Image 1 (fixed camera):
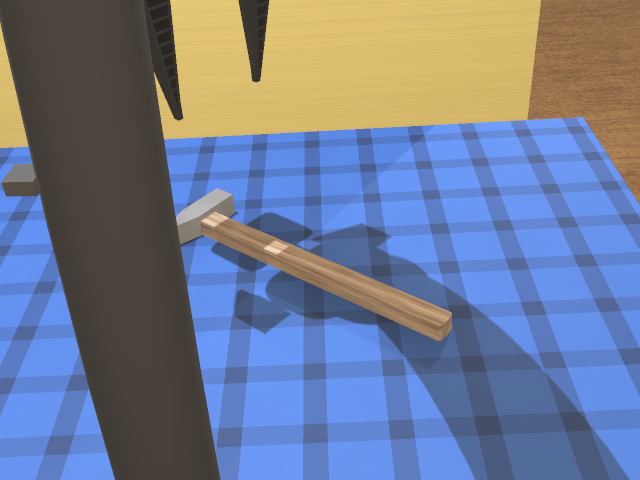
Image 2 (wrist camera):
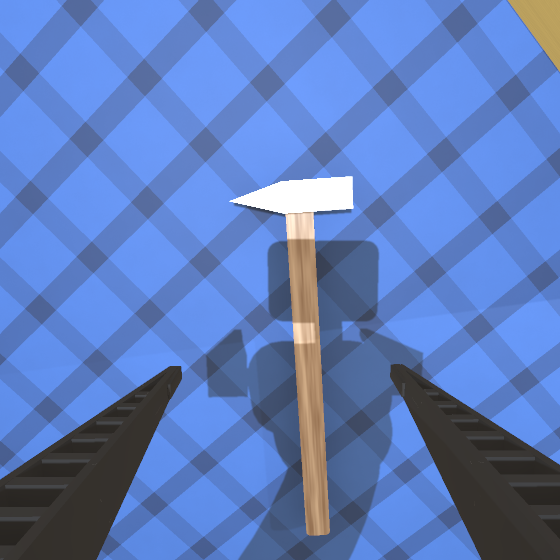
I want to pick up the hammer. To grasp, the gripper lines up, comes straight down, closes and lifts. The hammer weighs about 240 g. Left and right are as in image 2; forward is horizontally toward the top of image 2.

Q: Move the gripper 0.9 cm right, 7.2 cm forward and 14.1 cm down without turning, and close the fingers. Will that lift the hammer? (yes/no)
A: no

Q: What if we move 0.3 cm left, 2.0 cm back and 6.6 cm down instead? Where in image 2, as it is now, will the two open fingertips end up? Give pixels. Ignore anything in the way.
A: [209, 354] and [350, 353]

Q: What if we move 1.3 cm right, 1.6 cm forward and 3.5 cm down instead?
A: [229, 303] and [401, 301]
